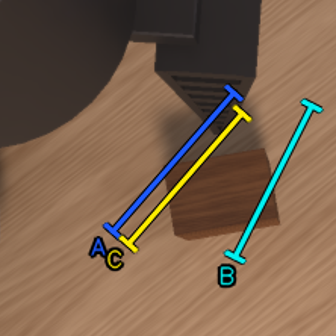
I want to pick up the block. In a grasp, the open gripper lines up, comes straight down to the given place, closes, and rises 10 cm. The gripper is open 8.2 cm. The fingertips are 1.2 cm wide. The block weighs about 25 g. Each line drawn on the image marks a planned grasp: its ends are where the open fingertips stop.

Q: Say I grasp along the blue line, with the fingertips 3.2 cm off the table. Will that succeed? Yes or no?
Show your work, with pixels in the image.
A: Open fingertips: [112, 231] and [233, 93]
Way in: clear.
Between the pads: nothing. They close 0.4 cm short of it.
Answer: No
